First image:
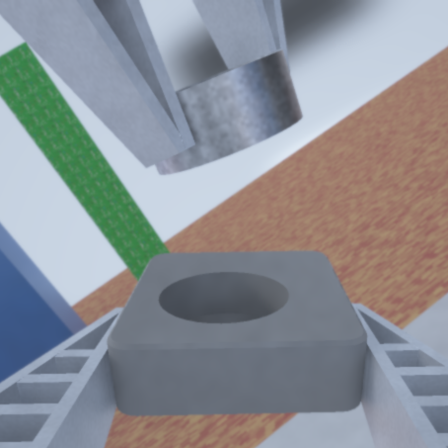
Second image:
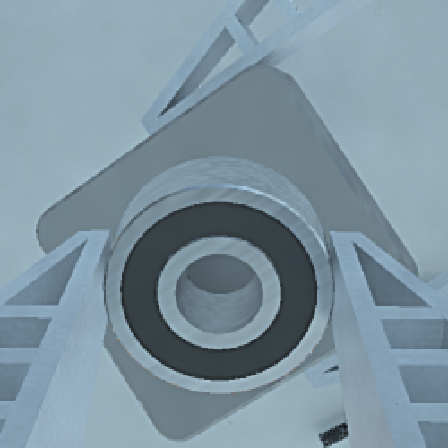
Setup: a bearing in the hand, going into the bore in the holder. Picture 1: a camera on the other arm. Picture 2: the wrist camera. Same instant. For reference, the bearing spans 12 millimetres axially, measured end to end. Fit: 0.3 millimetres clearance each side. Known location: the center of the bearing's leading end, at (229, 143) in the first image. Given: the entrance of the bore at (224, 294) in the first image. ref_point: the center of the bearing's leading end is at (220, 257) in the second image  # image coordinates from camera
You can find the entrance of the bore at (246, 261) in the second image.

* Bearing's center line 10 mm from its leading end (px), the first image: (209, 91)
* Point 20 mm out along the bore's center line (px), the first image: (221, 209)
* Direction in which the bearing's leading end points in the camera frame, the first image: [0.35, 0.84, 0.41]
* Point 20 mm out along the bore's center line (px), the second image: (219, 278)
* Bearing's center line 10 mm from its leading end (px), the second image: (219, 288)
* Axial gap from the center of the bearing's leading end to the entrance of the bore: 34.3 mm
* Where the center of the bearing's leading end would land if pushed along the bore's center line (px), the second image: (265, 232)
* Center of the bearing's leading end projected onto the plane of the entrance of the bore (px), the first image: (234, 304)
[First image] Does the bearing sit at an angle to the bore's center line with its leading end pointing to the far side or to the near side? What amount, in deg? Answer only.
Far side, 1°
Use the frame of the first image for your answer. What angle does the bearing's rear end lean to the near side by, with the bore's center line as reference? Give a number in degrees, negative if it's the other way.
1
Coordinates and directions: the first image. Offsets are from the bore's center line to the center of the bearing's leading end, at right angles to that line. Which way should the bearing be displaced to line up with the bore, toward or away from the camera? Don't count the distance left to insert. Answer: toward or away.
away
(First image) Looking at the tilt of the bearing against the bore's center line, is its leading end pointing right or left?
Right
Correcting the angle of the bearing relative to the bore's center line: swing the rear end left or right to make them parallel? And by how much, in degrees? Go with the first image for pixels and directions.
Right, 20°
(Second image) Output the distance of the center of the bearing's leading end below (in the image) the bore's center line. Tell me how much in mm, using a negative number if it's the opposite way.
-5.3
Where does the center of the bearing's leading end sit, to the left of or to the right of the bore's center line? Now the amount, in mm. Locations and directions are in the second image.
Right, 3.7 mm
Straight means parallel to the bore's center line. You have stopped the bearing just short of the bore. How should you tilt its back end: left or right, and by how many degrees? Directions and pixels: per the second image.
Left, 12°
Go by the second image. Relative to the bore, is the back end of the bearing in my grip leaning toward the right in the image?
Yes
